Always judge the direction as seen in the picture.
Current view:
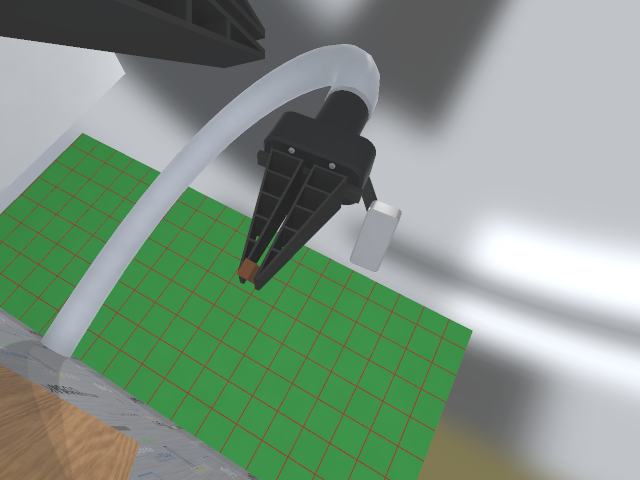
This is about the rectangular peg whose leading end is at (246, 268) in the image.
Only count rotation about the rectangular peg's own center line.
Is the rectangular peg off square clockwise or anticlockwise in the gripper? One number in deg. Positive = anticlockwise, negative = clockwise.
-5.1
